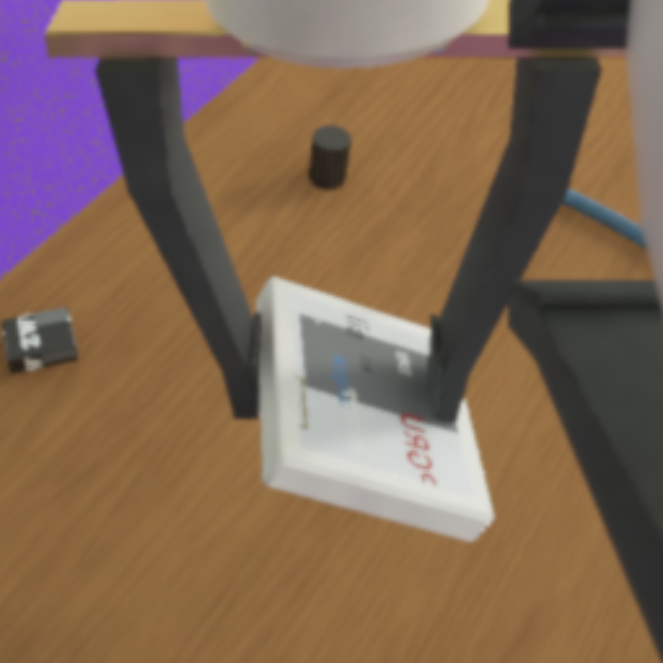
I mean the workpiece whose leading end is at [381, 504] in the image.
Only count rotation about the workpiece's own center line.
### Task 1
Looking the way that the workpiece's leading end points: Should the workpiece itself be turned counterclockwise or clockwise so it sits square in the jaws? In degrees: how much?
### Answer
Clockwise, 27°
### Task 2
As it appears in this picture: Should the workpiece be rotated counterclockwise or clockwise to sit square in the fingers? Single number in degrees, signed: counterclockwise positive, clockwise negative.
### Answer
27
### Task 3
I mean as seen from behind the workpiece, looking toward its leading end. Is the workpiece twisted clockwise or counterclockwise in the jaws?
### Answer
Counterclockwise
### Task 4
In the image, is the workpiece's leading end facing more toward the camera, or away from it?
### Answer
Toward
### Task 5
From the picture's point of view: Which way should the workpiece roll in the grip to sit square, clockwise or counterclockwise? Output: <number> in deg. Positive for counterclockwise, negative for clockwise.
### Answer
27
